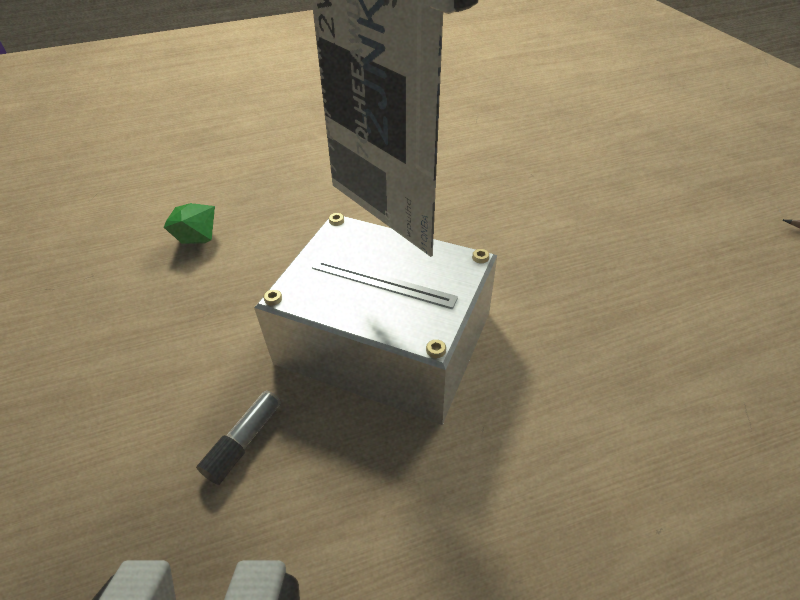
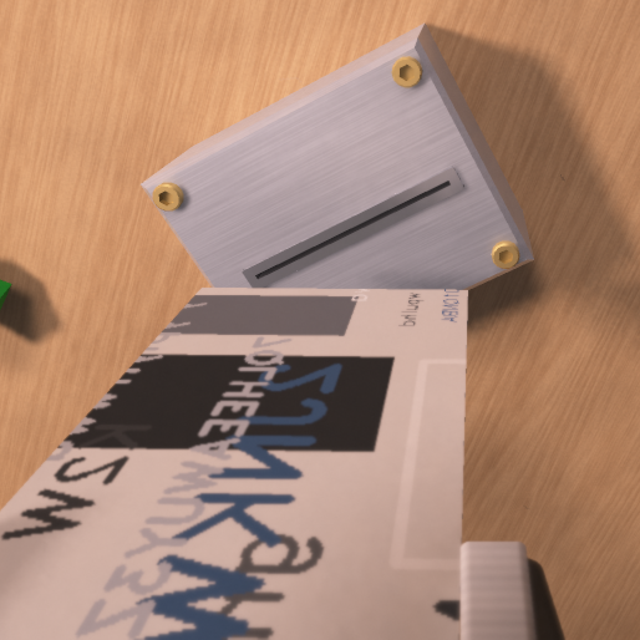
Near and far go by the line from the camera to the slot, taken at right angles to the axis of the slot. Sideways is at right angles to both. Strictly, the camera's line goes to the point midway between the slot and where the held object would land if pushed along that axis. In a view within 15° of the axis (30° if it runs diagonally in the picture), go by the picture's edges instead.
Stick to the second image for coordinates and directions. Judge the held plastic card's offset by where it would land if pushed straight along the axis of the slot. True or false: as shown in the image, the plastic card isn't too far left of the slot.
True
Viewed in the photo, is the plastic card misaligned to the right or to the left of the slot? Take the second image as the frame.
Right
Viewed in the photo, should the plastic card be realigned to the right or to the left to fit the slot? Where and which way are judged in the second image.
Left
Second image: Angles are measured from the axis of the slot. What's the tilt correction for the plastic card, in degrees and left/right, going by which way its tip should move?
2° left
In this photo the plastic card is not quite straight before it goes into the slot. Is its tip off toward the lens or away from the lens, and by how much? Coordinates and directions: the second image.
Away from the lens, 2°
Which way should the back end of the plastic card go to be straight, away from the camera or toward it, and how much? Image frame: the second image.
Away from the camera, 2 degrees.
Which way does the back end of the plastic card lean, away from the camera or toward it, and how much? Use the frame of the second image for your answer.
Toward the camera, 2 degrees.
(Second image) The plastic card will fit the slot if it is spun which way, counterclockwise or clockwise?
counterclockwise
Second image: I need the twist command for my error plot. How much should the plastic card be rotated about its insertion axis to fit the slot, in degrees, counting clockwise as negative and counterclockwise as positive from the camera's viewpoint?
27°
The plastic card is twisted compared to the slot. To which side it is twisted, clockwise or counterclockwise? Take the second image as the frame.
Clockwise
